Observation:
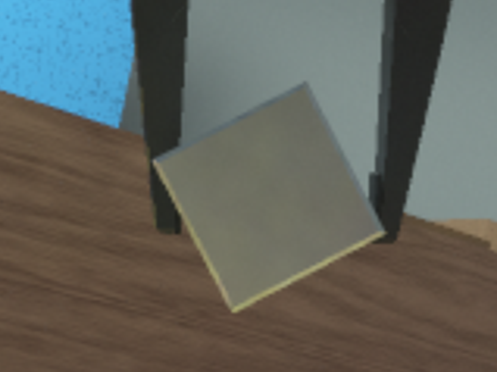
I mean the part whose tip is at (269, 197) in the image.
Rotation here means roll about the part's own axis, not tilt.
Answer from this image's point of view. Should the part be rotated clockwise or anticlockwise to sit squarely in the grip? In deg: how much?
31 degrees clockwise
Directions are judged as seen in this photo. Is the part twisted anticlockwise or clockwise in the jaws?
Anticlockwise
